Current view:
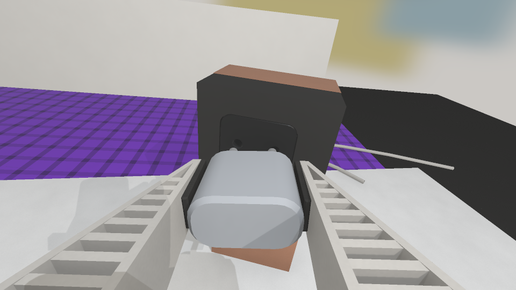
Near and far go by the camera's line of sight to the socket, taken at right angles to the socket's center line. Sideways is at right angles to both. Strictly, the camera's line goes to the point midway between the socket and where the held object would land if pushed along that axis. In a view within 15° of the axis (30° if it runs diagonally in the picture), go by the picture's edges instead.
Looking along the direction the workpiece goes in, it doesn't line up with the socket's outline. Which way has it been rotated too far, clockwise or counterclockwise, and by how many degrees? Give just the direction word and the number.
counterclockwise 6
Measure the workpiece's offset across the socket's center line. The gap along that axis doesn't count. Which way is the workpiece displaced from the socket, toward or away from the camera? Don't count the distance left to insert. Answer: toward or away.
away
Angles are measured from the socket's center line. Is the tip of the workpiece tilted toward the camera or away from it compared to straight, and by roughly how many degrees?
Away from the camera, 7°
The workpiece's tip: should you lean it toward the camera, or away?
toward
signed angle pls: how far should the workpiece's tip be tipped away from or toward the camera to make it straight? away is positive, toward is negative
-7°
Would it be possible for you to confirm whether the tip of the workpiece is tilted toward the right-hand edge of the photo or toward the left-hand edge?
It is tilted toward the left-hand edge.
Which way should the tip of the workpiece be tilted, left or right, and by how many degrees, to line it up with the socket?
Right, 8 degrees
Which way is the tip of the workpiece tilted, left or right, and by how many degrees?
Left, 8 degrees
